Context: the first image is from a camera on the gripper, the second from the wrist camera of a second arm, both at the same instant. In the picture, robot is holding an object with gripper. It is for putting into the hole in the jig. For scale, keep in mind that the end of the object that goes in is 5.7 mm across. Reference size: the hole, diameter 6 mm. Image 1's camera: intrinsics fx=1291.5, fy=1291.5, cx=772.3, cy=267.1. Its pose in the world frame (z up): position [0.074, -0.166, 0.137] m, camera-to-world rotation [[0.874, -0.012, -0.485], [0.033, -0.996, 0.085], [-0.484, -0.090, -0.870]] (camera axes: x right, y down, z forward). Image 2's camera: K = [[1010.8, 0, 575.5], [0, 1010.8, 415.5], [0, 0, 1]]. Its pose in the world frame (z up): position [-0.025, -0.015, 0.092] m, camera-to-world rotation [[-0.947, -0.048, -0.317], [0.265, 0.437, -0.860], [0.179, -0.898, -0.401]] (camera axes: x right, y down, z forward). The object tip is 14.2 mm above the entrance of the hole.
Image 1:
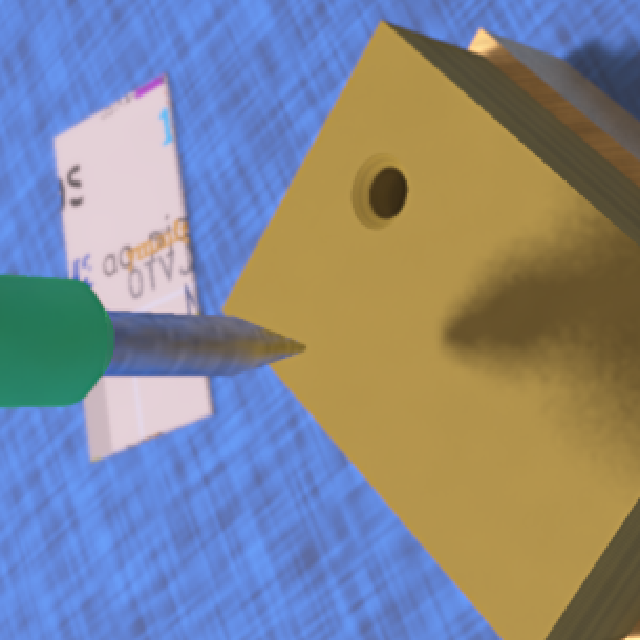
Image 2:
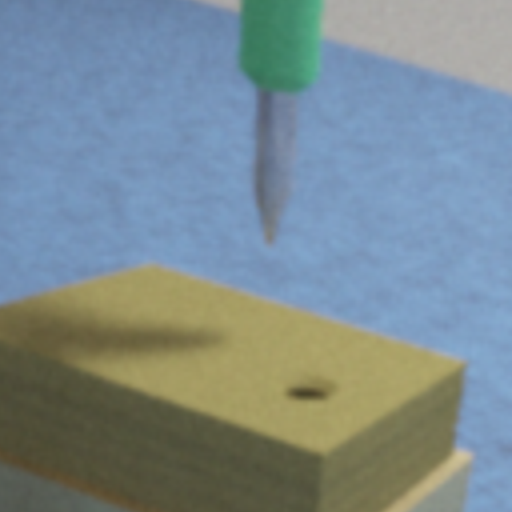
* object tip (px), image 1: (303, 348)
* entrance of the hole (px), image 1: (379, 191)
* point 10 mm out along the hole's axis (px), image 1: (308, 177)
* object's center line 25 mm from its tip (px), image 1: (59, 342)
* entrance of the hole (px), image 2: (306, 387)
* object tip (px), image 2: (269, 246)
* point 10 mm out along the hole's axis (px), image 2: (311, 319)
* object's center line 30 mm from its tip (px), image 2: (281, 30)
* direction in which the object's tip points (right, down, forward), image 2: [-0.17, 0.91, 0.39]
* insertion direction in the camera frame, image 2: [-0.18, 0.90, 0.40]
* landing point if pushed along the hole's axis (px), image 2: (263, 336)
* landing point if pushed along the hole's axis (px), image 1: (407, 352)
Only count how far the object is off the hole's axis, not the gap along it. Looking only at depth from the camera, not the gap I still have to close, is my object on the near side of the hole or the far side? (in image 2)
It's on the far side.
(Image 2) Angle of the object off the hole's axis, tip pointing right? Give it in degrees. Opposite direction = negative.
0.3
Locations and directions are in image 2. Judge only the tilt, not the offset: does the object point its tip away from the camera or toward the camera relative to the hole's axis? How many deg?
toward, 0.9 degrees
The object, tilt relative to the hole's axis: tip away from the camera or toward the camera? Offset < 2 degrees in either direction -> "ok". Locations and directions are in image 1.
ok
